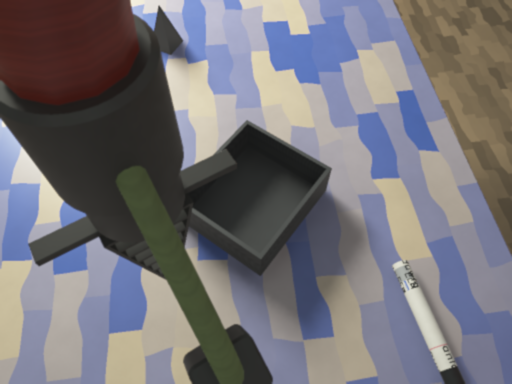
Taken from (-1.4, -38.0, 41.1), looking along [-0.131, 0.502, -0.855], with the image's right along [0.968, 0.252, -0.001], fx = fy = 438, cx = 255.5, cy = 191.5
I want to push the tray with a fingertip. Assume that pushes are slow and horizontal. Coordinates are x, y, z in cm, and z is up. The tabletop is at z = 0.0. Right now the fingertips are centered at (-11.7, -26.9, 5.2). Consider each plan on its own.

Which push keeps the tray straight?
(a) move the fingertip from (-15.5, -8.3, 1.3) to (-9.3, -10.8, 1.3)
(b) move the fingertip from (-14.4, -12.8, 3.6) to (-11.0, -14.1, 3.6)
(b)

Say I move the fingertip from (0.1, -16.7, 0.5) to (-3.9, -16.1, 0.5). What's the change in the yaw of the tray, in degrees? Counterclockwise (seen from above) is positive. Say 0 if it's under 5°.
0

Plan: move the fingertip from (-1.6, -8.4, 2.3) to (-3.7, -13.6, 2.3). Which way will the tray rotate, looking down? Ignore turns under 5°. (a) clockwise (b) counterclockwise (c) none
a

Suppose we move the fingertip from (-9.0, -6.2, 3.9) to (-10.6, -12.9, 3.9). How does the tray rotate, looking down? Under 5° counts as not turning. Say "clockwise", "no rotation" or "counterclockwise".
counterclockwise

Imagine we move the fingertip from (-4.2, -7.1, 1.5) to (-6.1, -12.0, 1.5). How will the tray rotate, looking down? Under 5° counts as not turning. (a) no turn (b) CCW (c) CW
a
